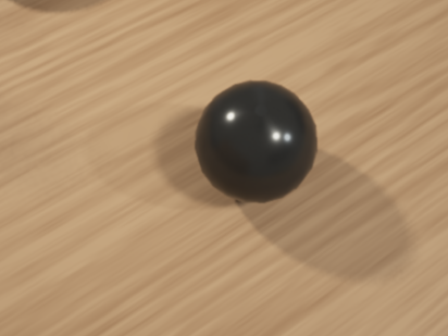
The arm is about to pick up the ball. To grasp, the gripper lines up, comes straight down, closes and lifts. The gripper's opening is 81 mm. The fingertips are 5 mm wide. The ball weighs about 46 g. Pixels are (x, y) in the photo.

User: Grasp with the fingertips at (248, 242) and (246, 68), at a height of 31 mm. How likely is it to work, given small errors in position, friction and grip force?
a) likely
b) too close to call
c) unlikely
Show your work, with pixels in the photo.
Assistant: Way in: clear.
The fingers overlap it by 21 mm from their tips.
Width at the pads: 51 mm
Once gripped, the pads press on it about 10° from head-on.
Weight: about 46 g
Center of mass: (255, 142), 4 mm horizontally from the middle of where it's gripped
The pads can hold that.
Answer: a
